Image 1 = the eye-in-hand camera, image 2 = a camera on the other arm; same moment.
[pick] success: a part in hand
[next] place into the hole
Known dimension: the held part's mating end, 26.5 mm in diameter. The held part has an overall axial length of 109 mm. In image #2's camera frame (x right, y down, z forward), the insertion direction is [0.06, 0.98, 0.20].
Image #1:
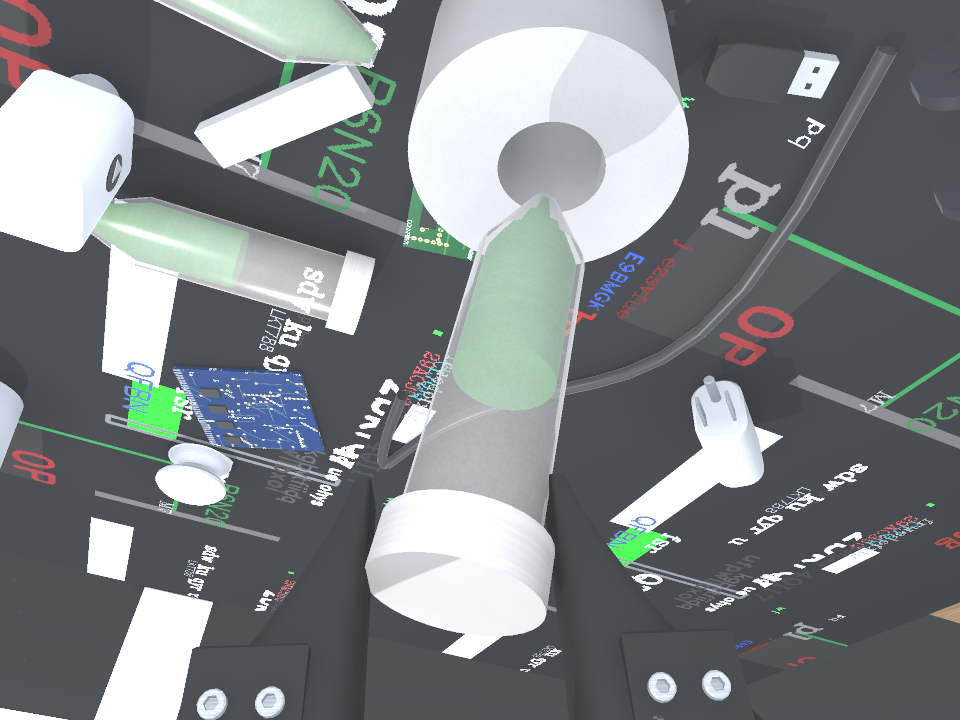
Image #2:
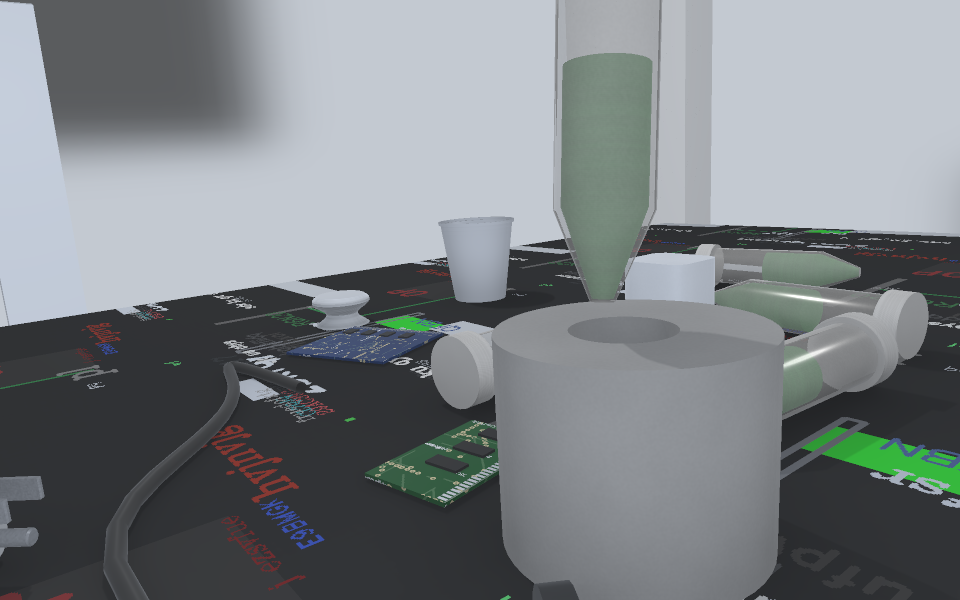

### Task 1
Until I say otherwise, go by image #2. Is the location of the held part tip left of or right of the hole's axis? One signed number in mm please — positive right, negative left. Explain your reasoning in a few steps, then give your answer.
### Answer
Leading end at (602, 301), hole at (622, 329)
Gap along the axis ≈ 6.7 mm
Pushed straight in, it lands at (603, 326)
Its miss has a component of 19.8 px left
Scale that way ≈ 3.9 px/mm
Offset = 19.8 / 3.9 = 5.1 mm
=> -5.1
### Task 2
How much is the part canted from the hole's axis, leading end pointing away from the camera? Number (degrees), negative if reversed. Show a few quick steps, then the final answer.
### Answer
If it were straight, the part would be seen about 78° from end-on
It's seen about 85° from end-on
Its tail end leans 85 - 78 = 7° away from the camera, so its leading end points towards the camera
=> -7
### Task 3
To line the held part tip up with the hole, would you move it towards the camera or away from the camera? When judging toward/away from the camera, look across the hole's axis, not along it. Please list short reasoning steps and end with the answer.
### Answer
Image #2: leading end at (602, 301), hole at (622, 329)
Image #1: leading end at (543, 203), hole at (551, 169)
Let g be the gap along the axis, d the offset away from image #2's camera, and s the offset to the right in image #2
s ≈ -5.1 mm
In image #2 it looks 7.3 mm out along the axis: 0.97 g + 0.24 d = 7.3
In image #1 it looks -1.8 mm across the axis (right is positive): -0.97 d - 0.24 s = -1.8
Solving: g = 6.8 mm, d = 3.1 mm
=> towards
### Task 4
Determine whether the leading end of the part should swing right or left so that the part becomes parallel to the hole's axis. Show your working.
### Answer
Leading end at (602, 301)
50 mm back along its center line: (606, 106)
If it were straight, that would be at (598, 104)
The difference has a component of 7.7 px right
At about 4.05 px/mm, that's 7.7 / 4.05 = 1.9 mm
Its tail end leans asin(1.9 / 50) = 2° that way, so its leading end points left
=> right
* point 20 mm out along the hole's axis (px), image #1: (550, 218)
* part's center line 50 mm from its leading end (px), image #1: (512, 341)
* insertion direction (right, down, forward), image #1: [0.07, -0.76, 0.65]
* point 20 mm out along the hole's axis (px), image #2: (621, 252)
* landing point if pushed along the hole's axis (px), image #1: (544, 187)
